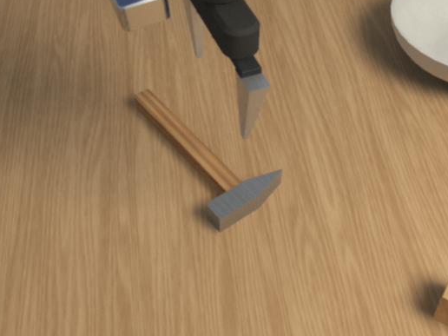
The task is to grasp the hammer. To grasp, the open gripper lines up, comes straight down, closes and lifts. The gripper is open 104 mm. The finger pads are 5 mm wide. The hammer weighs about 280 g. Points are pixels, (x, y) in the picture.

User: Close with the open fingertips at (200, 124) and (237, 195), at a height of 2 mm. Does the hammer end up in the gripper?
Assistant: No.
